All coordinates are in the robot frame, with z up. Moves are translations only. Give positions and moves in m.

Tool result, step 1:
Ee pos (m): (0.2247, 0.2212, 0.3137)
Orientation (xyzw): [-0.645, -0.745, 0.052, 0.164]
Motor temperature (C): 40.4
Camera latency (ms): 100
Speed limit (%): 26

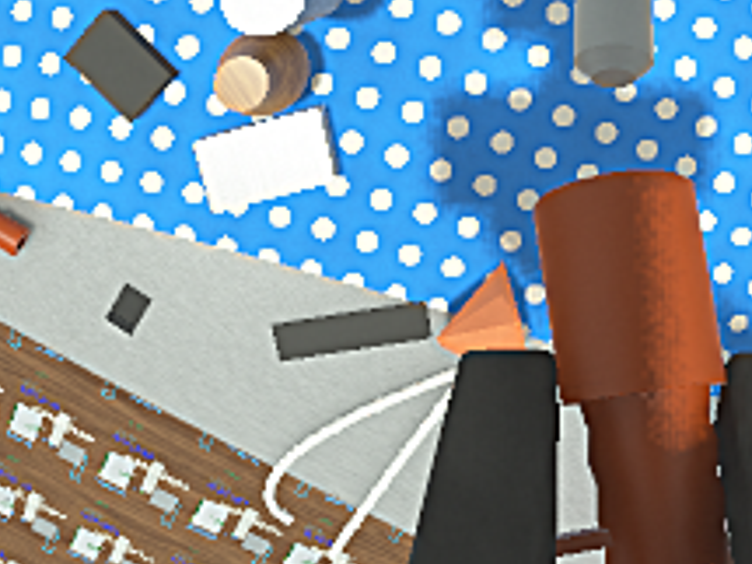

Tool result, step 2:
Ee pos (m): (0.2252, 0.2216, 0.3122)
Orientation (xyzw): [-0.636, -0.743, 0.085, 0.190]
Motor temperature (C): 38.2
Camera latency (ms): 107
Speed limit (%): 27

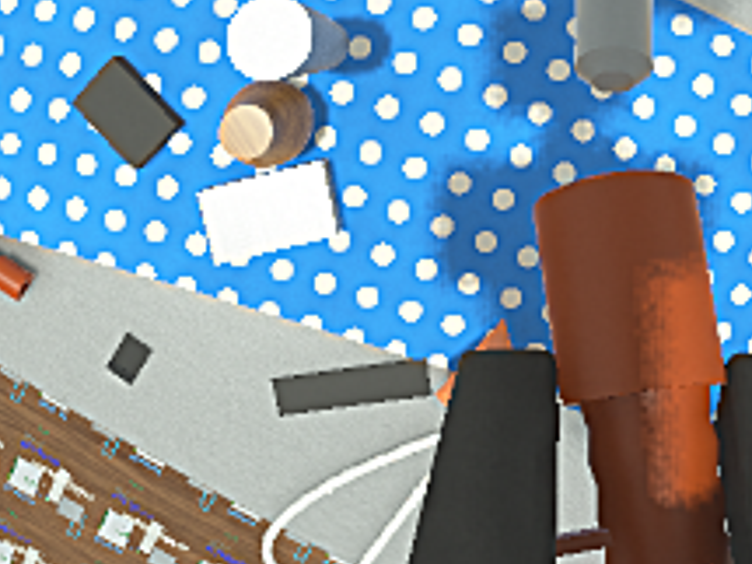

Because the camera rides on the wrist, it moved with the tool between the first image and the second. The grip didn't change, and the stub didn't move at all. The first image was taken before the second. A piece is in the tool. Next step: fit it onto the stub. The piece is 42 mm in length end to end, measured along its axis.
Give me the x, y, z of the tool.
(0.2252, 0.2216, 0.3122)
